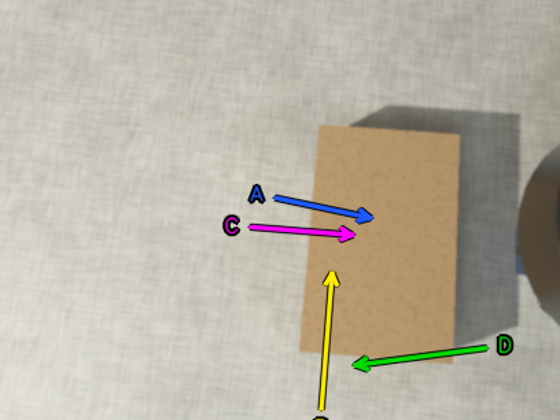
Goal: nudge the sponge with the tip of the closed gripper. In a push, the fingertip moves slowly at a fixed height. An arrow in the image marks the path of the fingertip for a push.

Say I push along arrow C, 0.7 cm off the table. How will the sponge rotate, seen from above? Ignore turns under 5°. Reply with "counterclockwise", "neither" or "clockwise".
neither

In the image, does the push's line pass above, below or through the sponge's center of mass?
Through it

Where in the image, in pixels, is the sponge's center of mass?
(380, 240)

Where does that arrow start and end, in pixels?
From (250, 227) to (352, 234)
